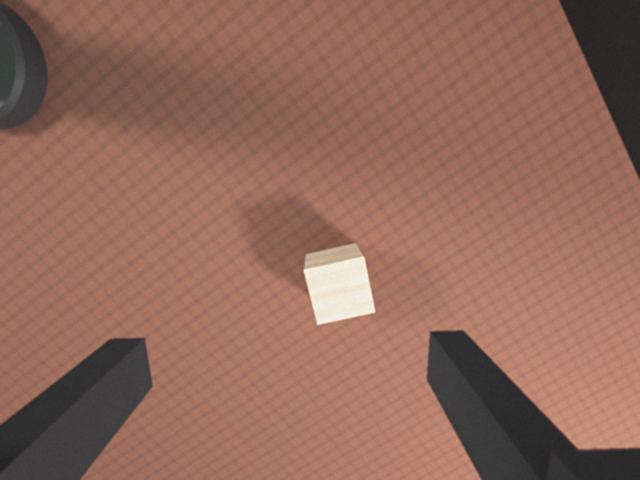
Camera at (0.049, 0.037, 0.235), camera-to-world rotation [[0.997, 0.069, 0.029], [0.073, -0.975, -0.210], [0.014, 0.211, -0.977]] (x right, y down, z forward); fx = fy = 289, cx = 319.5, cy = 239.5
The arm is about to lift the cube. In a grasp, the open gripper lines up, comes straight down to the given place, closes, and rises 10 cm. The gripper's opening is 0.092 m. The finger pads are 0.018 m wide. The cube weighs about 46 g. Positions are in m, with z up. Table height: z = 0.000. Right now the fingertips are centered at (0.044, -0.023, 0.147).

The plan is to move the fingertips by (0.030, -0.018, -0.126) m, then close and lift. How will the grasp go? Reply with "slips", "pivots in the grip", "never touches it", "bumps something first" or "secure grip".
secure grip

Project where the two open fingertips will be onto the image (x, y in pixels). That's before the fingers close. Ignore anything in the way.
(282, 281) and (400, 279)

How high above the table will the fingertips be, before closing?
0.021 m

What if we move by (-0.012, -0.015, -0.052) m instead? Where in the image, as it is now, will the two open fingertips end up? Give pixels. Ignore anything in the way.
(185, 322) and (362, 318)

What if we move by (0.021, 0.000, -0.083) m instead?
(261, 278) and (410, 274)
